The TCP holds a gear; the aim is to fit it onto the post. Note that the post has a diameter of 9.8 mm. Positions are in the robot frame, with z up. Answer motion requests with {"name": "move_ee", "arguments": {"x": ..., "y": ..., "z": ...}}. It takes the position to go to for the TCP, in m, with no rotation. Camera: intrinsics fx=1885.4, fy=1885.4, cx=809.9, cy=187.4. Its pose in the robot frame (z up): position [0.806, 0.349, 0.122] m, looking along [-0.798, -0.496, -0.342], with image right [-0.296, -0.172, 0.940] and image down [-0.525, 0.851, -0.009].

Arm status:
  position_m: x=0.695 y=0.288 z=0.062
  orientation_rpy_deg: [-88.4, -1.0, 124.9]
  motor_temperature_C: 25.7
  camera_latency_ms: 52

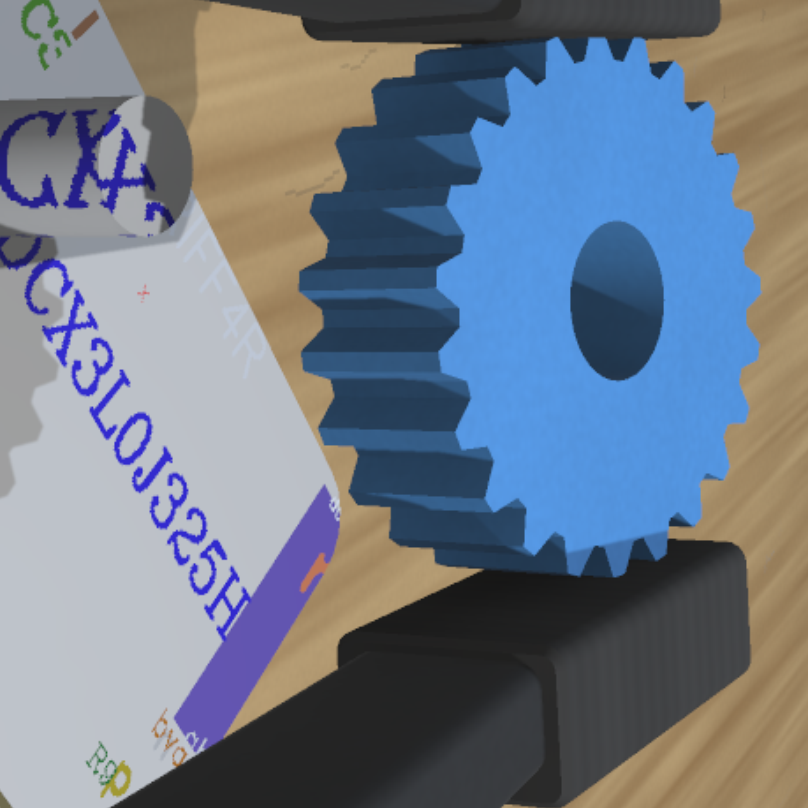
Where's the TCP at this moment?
x=0.695 y=0.288 z=0.062
